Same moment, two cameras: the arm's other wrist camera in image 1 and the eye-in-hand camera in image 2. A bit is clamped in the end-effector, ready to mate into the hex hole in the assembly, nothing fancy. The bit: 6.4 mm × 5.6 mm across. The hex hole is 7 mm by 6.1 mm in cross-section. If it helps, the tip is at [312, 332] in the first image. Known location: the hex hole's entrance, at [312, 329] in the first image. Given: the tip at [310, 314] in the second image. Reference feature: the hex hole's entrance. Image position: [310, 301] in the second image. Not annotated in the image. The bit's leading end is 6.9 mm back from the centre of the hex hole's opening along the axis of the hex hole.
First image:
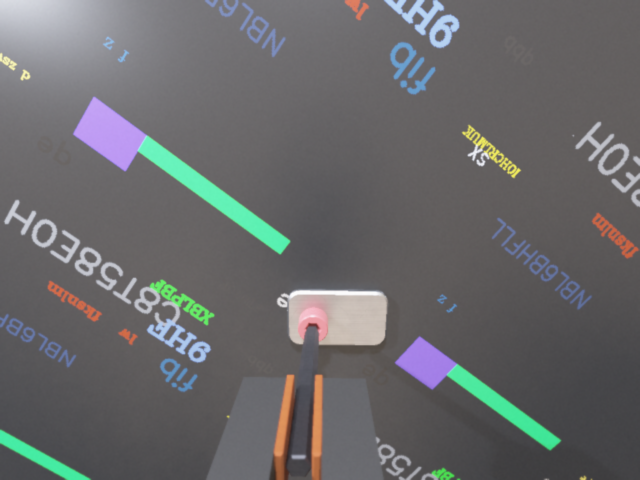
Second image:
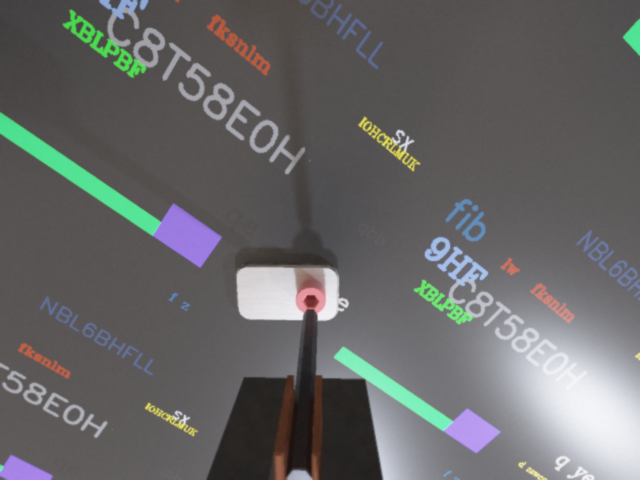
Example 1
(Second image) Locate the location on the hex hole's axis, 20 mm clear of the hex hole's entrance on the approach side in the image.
[308, 324]
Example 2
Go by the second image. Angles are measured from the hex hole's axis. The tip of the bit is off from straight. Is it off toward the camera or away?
toward
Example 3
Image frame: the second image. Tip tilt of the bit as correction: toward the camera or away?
As correction, the tip should be tilted 4° away from the camera.
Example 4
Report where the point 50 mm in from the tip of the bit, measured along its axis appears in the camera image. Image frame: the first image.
[304, 409]
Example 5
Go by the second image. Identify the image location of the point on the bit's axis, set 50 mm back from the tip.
[303, 409]
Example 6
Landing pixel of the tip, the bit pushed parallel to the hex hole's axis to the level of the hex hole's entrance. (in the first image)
[312, 324]
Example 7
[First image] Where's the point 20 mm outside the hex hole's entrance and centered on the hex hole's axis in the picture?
[311, 354]
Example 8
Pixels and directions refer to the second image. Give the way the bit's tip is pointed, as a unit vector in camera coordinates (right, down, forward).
[0.00, -0.34, 0.94]
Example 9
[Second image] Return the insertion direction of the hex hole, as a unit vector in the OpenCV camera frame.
[0.00, -0.28, 0.96]
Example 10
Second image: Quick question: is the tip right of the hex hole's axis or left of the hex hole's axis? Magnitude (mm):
right, 0.4 mm
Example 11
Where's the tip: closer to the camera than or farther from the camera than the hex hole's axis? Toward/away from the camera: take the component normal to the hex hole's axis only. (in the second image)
farther
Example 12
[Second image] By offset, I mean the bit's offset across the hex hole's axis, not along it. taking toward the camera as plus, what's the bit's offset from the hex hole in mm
-2.6 mm
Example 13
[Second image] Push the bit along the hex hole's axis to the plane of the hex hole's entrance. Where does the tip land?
[311, 306]
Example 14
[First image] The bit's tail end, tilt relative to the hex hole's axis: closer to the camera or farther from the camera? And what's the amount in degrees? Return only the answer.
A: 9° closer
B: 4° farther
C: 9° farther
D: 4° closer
D
